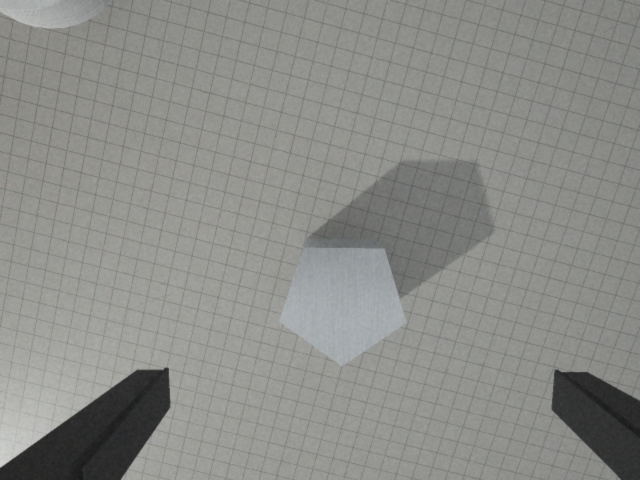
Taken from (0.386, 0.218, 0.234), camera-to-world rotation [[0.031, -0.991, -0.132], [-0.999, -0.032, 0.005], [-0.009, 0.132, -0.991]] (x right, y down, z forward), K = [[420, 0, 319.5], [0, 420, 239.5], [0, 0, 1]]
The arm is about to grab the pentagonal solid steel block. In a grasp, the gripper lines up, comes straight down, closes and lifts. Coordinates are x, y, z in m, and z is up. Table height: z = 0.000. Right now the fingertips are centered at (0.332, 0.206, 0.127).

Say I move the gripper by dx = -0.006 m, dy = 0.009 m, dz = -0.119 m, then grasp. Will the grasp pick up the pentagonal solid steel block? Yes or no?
Yes

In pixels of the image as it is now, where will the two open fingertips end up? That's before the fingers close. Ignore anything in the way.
(232, 293) and (419, 294)

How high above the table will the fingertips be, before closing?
0.009 m

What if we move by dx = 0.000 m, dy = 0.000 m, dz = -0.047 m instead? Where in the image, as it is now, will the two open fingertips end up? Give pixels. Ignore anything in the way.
(215, 327) and (485, 329)

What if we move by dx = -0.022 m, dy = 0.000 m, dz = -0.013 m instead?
(186, 434) and (521, 437)

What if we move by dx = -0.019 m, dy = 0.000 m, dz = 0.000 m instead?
(171, 453) and (545, 456)

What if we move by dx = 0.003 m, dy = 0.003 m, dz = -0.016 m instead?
(178, 353) and (515, 354)
